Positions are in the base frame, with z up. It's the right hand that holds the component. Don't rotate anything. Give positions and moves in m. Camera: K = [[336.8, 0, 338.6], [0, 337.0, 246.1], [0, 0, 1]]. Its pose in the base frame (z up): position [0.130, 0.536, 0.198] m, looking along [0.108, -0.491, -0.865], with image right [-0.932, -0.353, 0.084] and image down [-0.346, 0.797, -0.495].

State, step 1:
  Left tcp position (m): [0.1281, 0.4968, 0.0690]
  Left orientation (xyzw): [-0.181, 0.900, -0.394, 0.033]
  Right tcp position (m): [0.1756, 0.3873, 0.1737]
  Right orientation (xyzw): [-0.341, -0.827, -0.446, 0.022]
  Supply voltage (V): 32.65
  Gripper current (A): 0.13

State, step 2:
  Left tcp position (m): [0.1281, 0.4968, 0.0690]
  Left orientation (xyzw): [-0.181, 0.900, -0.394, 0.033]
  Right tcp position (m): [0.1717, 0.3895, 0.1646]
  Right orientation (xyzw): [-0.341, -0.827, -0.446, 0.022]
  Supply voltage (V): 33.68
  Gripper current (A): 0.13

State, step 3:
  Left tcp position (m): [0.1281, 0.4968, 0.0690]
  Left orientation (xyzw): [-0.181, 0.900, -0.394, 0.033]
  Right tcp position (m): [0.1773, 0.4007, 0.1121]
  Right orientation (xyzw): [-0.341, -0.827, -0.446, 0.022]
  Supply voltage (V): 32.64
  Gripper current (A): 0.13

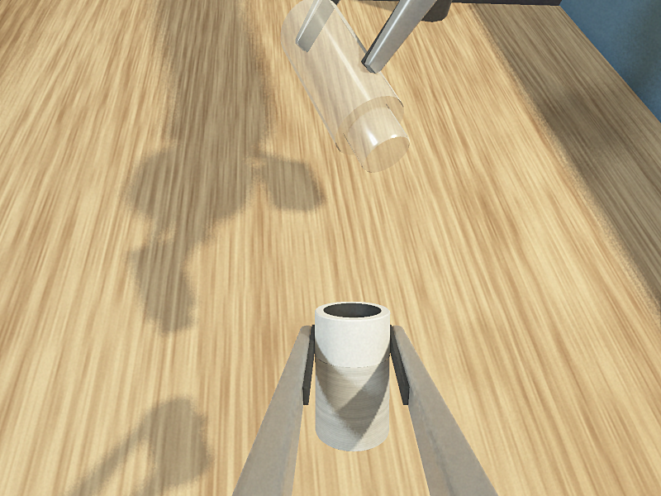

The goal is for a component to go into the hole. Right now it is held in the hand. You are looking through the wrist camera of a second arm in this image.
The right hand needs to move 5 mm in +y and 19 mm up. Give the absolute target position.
[0.1773, 0.4057, 0.1311]
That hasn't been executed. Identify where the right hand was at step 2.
[0.1717, 0.3895, 0.1646]
